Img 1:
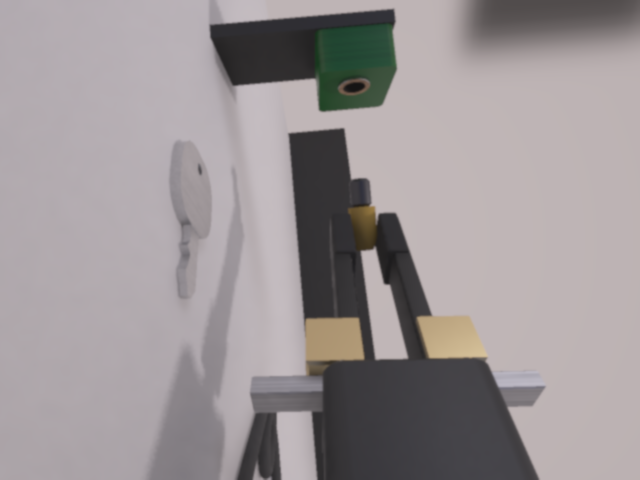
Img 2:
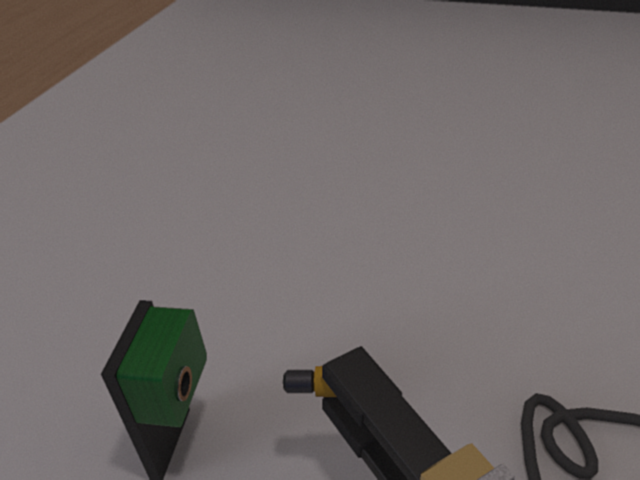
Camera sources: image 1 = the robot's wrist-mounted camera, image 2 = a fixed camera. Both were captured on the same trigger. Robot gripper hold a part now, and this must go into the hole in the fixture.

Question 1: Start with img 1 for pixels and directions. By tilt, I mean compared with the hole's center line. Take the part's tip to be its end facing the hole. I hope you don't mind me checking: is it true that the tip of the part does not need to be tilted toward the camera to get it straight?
Yes
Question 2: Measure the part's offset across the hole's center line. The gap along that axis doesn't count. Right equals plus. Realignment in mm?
2.4 mm
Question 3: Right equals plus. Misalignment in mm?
-2.4 mm
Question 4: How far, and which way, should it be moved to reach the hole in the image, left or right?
2.4 mm right
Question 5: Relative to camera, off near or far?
Far
